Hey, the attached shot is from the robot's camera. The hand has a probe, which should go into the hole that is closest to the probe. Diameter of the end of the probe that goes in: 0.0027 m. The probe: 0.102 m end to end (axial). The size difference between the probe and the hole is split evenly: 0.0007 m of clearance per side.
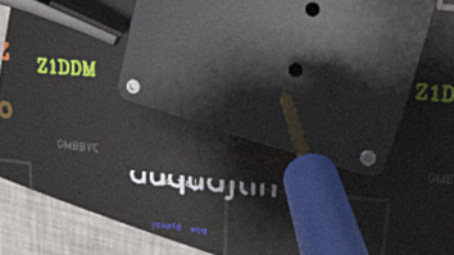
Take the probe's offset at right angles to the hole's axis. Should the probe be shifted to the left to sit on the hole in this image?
Yes

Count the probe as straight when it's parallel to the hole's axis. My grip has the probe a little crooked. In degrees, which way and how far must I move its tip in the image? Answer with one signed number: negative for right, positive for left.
-15°

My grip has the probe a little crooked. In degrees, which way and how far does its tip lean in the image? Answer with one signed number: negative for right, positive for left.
15°

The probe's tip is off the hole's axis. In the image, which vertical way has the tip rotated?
Up
